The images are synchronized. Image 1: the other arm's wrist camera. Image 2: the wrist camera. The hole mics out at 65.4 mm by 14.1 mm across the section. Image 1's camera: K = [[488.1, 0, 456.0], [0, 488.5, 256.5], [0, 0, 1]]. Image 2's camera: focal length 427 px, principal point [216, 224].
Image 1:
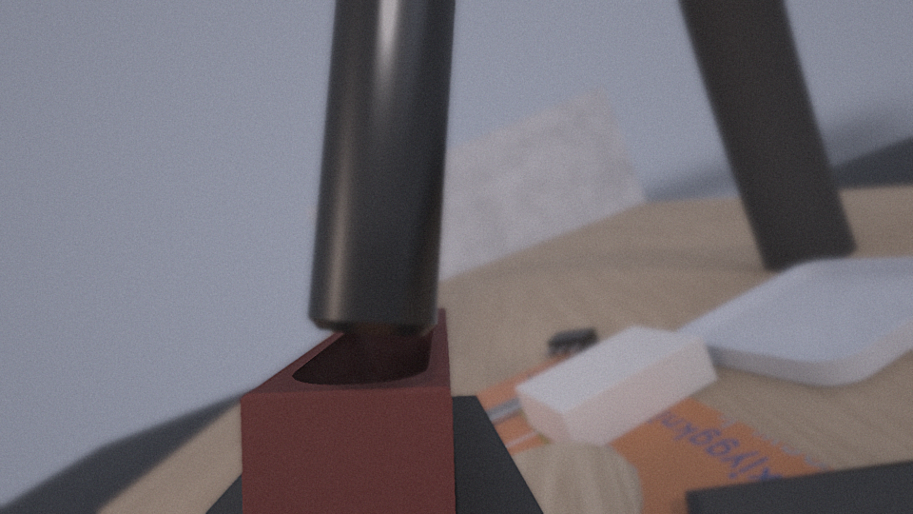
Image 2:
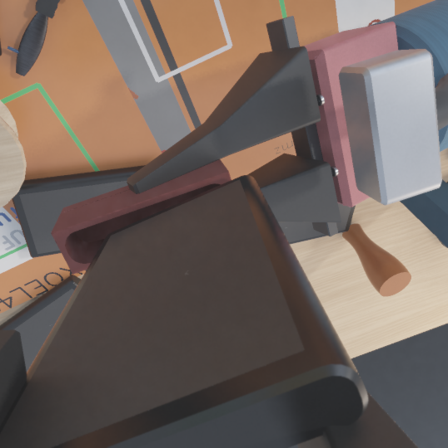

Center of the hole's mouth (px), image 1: [389, 331]
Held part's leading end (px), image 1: [378, 321]
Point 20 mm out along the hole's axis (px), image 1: [385, 206]
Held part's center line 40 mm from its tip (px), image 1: [399, 41]
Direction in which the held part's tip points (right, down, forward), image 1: [-0.06, 0.99, -0.11]
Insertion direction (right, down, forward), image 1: [0.03, 1.00, 0.00]
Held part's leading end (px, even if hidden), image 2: [181, 216]
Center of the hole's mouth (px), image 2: [149, 224]
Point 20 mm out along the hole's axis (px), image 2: [150, 246]
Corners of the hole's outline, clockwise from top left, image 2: [59, 236], [224, 179], [234, 212], [75, 267]
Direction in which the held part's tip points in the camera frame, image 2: [-0.04, -0.33, 0.94]
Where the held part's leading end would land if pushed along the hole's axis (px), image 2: [180, 213]
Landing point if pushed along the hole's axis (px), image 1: [379, 345]

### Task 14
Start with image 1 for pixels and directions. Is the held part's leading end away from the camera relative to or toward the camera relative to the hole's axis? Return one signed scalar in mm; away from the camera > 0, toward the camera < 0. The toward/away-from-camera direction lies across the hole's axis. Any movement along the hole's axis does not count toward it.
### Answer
-12.4

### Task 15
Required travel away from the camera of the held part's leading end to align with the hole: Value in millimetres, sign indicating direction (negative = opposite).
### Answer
12.4

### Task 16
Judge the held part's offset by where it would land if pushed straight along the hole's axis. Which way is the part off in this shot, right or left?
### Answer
It's off to the left.

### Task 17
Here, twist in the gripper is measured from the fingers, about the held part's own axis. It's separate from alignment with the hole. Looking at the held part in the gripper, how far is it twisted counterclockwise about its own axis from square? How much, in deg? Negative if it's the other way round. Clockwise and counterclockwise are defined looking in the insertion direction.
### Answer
24.2

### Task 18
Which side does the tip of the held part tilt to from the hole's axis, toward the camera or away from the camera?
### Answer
Toward

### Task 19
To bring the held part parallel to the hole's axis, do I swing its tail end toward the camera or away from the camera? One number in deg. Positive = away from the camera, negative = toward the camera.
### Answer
-5.4

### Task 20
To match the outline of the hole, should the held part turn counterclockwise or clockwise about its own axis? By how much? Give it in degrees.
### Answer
Clockwise, 6.2°

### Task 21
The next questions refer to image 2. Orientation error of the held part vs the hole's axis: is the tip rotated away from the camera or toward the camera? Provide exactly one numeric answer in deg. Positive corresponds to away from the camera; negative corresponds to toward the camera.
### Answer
3.7

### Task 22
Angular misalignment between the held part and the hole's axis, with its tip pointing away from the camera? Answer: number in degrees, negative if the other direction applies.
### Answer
3.7
